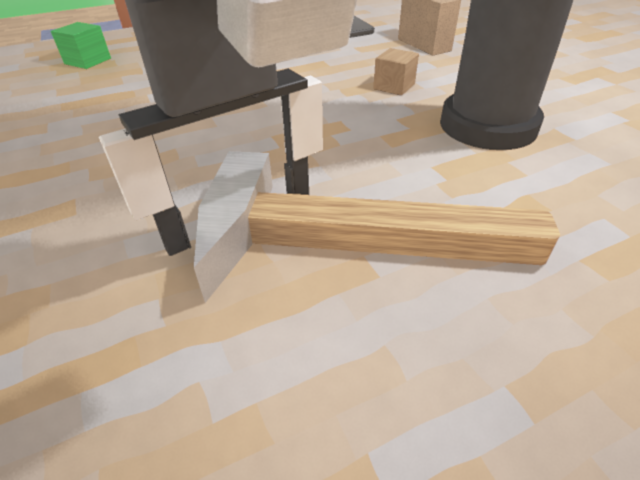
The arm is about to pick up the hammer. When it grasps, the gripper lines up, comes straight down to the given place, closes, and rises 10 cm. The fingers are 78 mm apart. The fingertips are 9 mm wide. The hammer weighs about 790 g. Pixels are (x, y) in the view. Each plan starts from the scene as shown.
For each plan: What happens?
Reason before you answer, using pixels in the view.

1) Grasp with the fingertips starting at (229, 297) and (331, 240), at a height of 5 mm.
Way in: a finger hits the hammer at (344, 208).
Answer: A finger hits the hammer on the way in.

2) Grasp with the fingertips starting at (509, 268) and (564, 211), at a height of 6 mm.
Way in: clear.
The fingers overlap it by 17 mm from their tips.
They meet a corner or a slope.
That's too steep for friction to hold.
Answer: It slips out as the fingers close.
